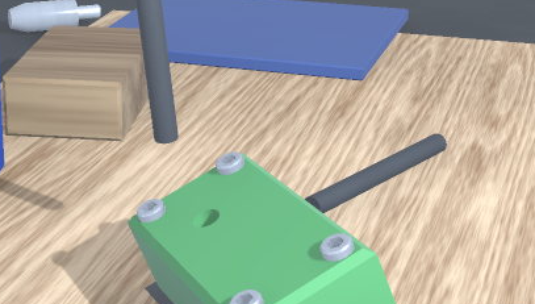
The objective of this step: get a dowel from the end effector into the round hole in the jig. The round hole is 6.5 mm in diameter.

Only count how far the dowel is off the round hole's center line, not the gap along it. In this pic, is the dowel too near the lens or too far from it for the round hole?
Too far

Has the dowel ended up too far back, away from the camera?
Yes

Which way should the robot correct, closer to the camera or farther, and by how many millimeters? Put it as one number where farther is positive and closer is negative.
-35 mm

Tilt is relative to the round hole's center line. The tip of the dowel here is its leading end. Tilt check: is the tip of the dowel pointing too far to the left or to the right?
left

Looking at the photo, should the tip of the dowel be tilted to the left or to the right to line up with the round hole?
To the right.

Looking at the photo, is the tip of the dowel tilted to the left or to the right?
To the left.

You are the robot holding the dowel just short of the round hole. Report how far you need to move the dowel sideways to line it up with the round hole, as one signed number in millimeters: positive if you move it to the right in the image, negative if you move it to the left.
+1 mm
